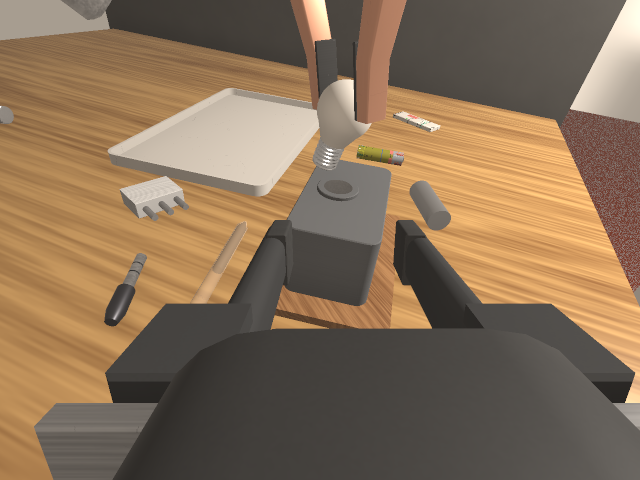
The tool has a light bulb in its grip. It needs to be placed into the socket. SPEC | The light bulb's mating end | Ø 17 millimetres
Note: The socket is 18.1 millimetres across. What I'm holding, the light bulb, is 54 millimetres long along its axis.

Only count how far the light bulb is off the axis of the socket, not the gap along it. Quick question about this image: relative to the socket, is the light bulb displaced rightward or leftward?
It's displaced leftward.
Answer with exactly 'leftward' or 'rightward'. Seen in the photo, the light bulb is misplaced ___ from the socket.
leftward
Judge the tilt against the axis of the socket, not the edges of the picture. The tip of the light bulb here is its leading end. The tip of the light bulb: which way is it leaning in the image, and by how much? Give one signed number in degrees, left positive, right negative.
14.7°
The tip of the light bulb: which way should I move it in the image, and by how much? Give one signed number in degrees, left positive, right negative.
-14.7°
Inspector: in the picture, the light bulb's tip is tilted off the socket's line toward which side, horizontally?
Left
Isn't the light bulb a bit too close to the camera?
No
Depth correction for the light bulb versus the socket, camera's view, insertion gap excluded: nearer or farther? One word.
nearer
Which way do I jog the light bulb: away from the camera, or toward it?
toward
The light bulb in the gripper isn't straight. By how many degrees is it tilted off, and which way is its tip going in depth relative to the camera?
6.6°, tip away from the camera
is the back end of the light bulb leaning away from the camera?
no
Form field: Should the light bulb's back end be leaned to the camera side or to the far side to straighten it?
The back end should be leaned 6.6° to the far side.
